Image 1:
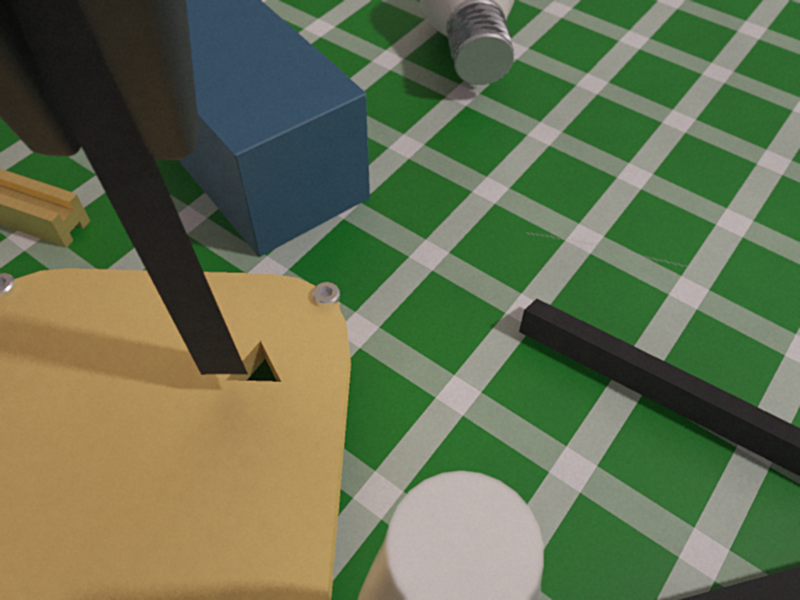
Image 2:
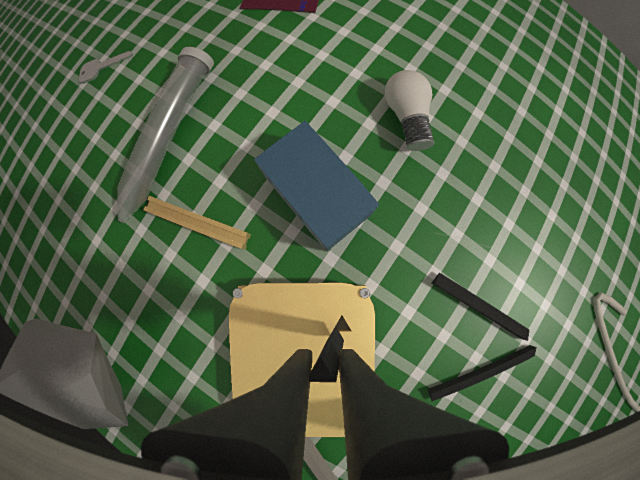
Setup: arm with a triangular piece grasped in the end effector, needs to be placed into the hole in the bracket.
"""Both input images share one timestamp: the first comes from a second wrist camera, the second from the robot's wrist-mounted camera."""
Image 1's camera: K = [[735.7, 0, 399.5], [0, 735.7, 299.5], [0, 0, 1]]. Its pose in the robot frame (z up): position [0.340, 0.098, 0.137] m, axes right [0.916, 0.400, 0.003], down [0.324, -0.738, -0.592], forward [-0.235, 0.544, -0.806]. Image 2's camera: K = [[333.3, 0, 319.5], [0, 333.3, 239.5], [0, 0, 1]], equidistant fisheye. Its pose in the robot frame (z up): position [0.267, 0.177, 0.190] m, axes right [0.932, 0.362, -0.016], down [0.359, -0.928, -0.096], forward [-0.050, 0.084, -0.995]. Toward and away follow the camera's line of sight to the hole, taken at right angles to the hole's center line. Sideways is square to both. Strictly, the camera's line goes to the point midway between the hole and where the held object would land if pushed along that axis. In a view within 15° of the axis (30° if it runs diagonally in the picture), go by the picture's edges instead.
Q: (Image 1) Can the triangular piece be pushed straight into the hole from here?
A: Not yet. Tilt the triangular piece's tail end 3° to the right and 4° toward the viewer, pivoting on its tip. Move the triangular piece 4.7 mm to the right and 1.8 mm away from the viewer. Then guide it straight in.
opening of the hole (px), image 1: (255, 367)
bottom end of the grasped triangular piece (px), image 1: (227, 362)
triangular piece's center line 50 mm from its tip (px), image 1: (124, 142)
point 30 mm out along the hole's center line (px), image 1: (226, 268)
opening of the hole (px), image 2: (342, 325)
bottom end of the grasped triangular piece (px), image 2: (335, 335)
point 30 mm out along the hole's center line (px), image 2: (345, 336)
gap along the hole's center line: 7.2 mm
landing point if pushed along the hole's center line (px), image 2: (335, 332)
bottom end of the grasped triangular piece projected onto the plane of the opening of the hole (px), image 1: (234, 382)
